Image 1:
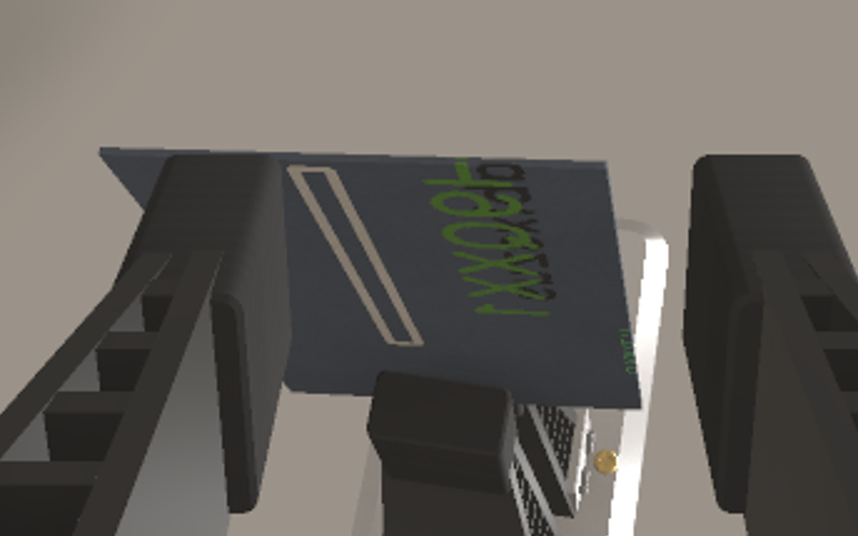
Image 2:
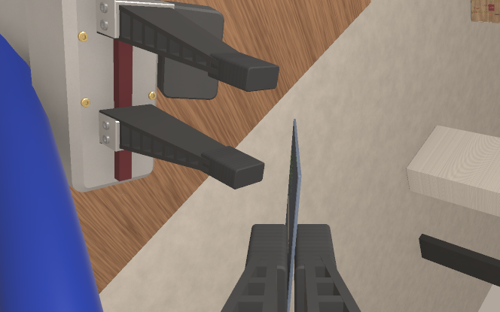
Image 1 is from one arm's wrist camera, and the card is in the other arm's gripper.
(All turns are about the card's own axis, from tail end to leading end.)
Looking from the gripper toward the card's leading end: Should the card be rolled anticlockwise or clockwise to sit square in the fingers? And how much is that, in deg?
Anticlockwise, 4°
